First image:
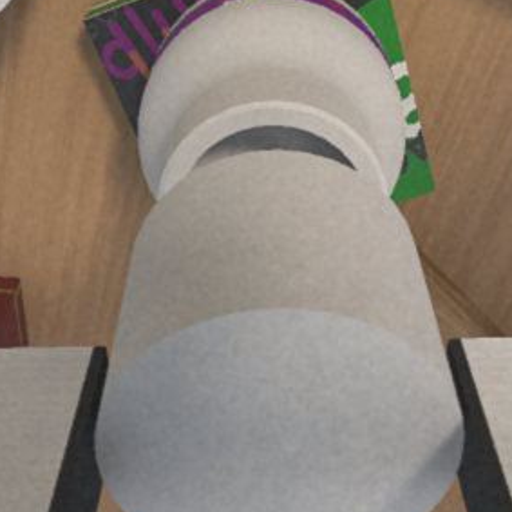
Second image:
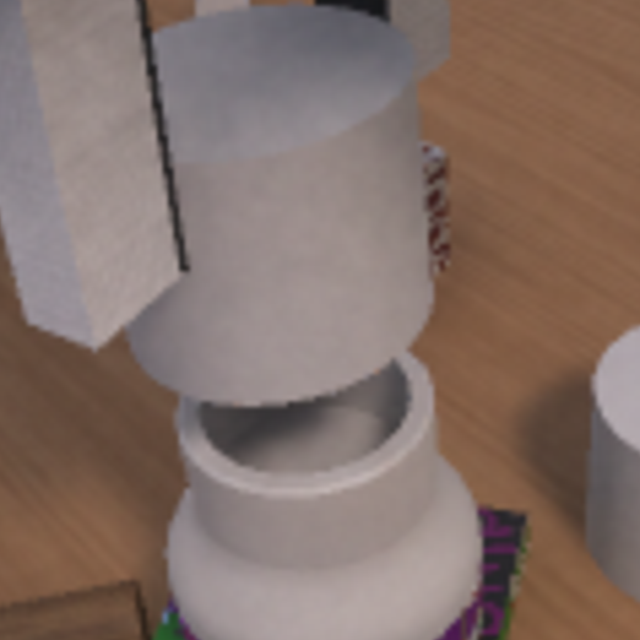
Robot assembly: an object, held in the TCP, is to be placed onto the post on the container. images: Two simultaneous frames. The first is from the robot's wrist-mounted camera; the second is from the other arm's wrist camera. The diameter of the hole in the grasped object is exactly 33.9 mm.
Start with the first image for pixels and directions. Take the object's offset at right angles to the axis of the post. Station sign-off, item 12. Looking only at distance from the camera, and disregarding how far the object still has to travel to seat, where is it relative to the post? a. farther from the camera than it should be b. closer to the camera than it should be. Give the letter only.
a

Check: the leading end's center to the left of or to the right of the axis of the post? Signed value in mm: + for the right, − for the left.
0.0

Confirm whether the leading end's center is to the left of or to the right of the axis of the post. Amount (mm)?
0.0 mm

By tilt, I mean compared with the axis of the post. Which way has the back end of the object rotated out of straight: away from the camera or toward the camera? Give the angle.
Away from the camera, 2.4°
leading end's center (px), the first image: (274, 283)
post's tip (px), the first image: (273, 218)
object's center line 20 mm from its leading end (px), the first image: (277, 385)
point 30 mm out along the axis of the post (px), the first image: (275, 343)
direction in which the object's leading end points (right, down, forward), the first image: [-0.02, -0.66, 0.75]
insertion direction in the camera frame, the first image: [-0.02, -0.63, 0.78]
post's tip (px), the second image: (304, 399)
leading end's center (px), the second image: (279, 306)
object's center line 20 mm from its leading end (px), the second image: (256, 163)
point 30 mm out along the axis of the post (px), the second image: (280, 199)
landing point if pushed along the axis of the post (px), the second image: (291, 394)
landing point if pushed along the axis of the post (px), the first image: (273, 231)

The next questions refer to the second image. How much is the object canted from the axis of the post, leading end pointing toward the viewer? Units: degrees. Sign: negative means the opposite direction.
1.3

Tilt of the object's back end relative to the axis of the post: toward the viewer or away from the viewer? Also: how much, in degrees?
1.3° away
